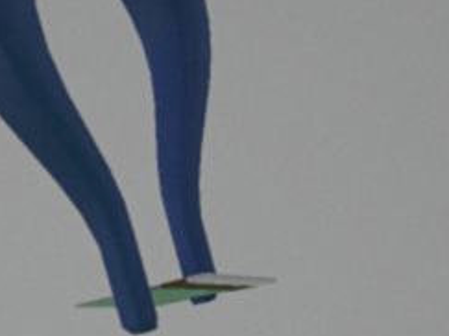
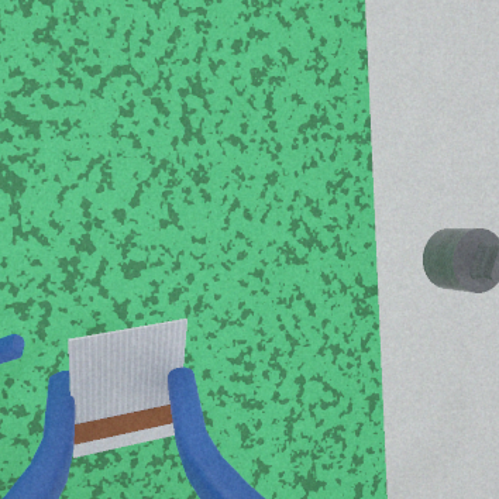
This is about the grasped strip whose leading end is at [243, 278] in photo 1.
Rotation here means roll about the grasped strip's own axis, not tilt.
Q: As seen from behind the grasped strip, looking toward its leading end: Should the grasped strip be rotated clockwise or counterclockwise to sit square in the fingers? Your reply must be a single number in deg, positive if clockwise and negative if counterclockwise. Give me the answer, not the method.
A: +15
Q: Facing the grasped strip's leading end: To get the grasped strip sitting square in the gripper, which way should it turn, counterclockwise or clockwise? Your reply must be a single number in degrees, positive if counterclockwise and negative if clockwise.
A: +15
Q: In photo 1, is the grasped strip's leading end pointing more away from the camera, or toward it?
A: Toward
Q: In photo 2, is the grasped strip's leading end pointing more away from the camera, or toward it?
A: Away
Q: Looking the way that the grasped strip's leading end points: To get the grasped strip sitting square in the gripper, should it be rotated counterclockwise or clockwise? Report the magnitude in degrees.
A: 15° clockwise
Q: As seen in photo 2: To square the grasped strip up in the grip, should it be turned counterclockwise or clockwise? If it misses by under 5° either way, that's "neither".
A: Clockwise
